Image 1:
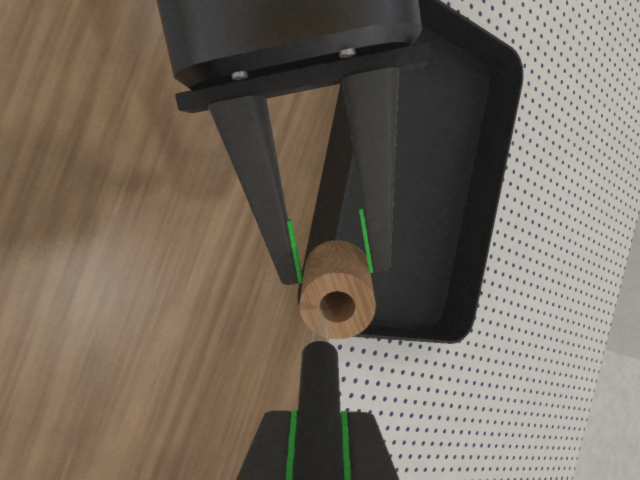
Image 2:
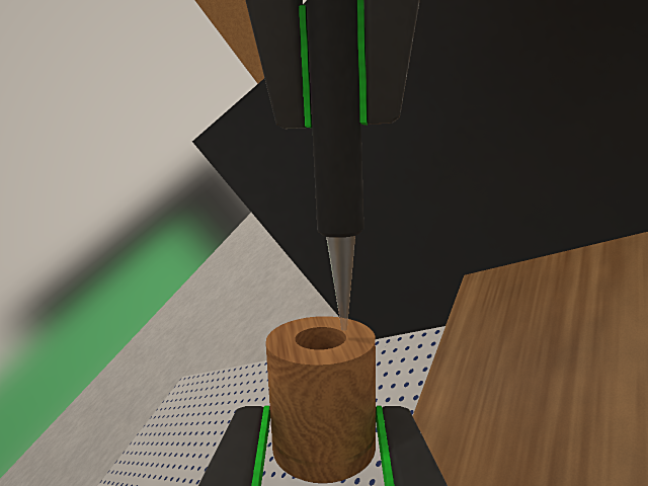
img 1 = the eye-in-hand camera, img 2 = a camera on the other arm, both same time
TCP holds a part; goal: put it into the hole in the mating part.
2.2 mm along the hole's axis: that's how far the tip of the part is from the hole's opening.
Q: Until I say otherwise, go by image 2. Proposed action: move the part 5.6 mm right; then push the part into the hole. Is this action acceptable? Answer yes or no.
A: No. That move goes the wrong way. Shift the part 5.6 mm left. Then push it straight in.
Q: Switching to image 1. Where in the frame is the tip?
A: [320, 311]
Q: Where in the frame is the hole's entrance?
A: [337, 307]
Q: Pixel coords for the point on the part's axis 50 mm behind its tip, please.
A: [318, 428]
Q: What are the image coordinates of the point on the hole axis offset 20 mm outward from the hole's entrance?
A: [337, 341]
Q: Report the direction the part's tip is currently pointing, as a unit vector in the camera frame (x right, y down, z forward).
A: [0.01, -0.39, 0.92]
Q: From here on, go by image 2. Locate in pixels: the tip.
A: [344, 329]
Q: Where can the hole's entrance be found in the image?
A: [320, 337]
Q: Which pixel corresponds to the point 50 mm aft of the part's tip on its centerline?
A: [335, 105]
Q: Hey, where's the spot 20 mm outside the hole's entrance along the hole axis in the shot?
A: [317, 255]
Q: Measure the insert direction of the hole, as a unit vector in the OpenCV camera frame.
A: [0.03, 0.97, 0.23]
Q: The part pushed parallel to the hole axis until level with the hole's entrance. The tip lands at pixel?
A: [344, 338]
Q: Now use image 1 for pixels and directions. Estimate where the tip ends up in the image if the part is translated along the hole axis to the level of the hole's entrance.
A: [320, 307]
